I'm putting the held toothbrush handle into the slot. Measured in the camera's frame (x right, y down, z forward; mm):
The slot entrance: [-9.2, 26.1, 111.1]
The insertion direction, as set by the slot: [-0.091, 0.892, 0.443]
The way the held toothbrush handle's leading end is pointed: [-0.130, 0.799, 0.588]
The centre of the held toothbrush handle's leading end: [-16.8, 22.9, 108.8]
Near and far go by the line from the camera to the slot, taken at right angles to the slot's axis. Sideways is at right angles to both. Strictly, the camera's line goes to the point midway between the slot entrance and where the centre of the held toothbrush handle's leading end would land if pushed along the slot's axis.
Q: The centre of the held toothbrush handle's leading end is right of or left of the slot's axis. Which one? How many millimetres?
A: left, 8 mm
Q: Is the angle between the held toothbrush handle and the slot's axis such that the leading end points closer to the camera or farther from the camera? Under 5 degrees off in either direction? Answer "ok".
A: farther
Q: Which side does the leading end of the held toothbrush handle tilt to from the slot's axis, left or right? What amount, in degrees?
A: left, 2 degrees
